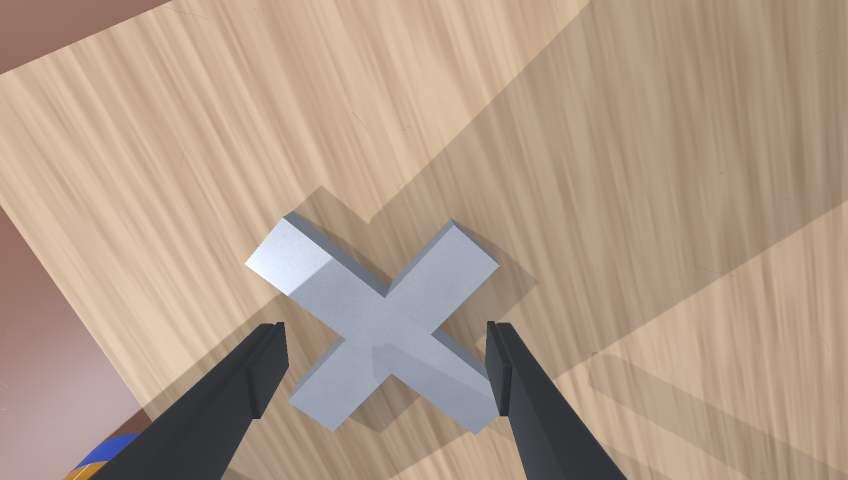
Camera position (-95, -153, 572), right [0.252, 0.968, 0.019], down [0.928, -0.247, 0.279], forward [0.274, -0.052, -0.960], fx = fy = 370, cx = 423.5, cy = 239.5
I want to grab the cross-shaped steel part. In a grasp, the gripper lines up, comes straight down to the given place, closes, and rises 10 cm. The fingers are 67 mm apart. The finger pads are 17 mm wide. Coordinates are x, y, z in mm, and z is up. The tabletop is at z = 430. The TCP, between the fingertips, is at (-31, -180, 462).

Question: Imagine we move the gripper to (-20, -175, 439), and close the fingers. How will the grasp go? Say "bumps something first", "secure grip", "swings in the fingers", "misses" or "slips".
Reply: bumps something first

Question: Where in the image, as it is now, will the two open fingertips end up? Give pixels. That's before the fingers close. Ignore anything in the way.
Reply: (327, 332) and (493, 332)

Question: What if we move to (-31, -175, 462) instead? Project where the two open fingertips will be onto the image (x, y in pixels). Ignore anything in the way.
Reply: (300, 340) and (499, 339)

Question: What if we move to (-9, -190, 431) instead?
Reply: (307, 352) and (462, 351)

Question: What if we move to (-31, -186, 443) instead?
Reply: (288, 320) and (461, 319)

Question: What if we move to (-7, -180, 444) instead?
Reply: (322, 370) and (490, 369)
